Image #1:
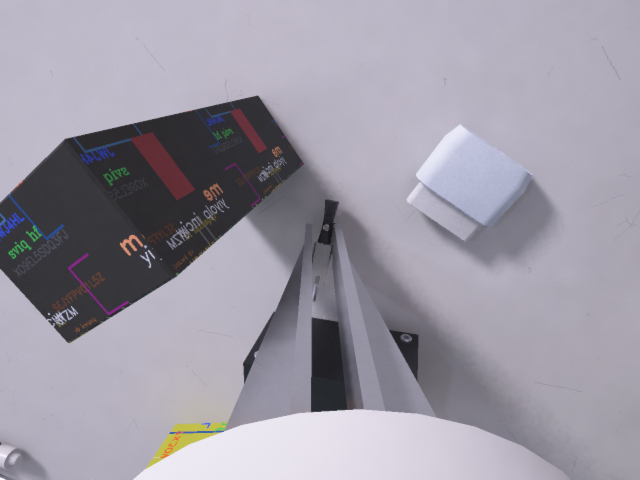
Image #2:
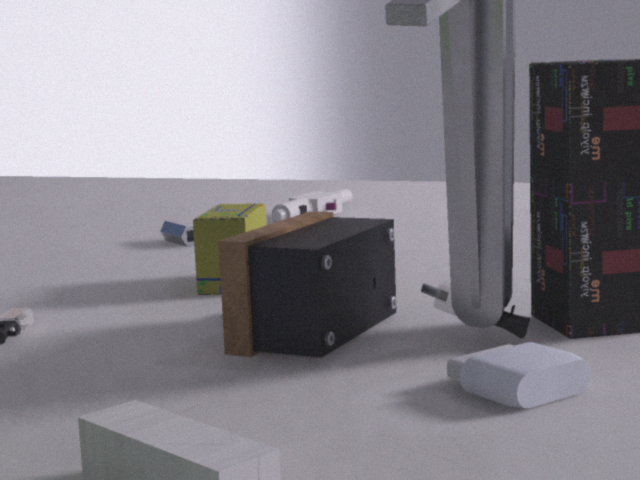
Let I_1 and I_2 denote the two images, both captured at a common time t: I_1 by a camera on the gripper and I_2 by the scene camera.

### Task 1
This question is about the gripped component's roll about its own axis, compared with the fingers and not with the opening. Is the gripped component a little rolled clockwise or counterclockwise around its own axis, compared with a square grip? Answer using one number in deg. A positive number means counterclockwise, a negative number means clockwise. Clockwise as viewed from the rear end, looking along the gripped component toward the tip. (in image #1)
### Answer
-10

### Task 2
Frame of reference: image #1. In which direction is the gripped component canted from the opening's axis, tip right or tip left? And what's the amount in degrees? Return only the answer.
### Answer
left, 9°

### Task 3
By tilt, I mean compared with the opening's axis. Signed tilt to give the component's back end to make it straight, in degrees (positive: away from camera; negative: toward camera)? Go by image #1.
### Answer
-15°

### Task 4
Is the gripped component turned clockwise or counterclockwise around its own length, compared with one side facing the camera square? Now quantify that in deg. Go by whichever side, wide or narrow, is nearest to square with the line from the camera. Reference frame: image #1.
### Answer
Unclear from this view: somewhere between 24° clockwise and 17° counterclockwise. I'd look again from closer, or from another side.

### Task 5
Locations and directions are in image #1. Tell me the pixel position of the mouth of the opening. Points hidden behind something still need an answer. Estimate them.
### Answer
[307, 339]

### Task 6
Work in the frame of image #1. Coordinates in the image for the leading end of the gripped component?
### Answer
[313, 300]

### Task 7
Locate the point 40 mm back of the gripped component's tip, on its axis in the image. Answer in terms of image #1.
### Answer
[331, 206]

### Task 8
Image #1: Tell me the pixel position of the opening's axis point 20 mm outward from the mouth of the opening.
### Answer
[308, 300]

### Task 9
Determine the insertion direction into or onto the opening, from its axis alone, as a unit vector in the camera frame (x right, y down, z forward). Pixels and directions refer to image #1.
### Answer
[-0.03, 0.91, 0.41]

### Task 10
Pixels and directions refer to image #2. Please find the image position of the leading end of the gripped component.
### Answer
[422, 287]

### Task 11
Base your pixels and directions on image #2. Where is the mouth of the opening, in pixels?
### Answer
[374, 283]

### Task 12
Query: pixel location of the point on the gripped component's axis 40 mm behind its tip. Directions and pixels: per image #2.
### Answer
[519, 326]

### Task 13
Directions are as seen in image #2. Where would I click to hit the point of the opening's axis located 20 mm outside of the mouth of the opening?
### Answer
[423, 286]

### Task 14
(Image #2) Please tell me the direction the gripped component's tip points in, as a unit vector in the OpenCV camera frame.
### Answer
[-0.83, -0.32, 0.46]

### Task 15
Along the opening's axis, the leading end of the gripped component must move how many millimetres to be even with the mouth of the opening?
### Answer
21 mm

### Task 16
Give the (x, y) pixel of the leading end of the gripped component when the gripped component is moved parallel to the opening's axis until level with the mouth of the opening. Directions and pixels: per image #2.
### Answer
[372, 284]

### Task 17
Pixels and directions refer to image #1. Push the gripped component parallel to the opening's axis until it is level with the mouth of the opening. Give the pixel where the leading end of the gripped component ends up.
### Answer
[312, 340]
